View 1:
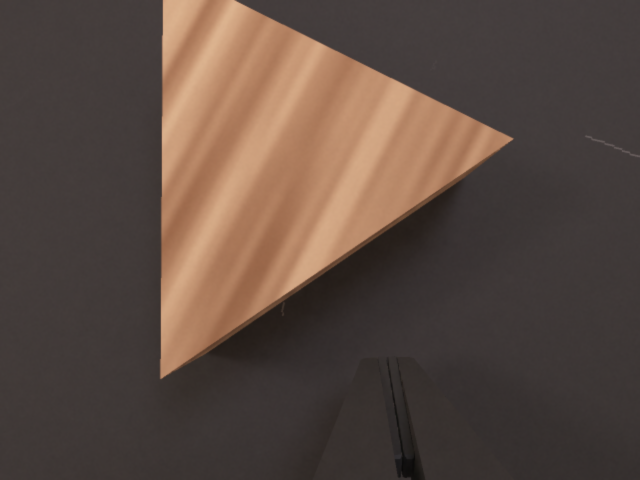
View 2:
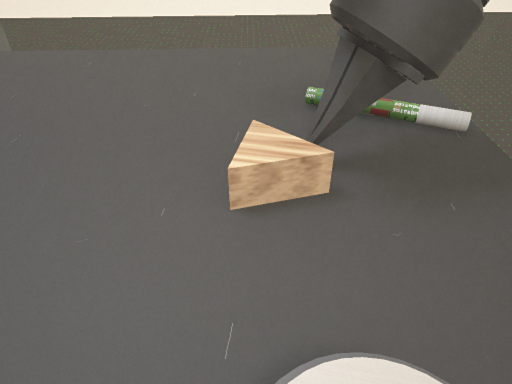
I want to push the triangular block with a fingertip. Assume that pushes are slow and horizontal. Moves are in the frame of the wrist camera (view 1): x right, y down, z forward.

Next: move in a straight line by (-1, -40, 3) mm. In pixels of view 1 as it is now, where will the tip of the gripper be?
(381, 148)

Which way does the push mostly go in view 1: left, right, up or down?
up

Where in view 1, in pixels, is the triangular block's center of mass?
(286, 176)

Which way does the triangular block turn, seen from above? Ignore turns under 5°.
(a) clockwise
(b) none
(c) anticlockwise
c

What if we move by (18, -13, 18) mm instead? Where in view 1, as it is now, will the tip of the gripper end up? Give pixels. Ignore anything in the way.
(461, 284)

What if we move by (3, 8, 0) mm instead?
(403, 412)
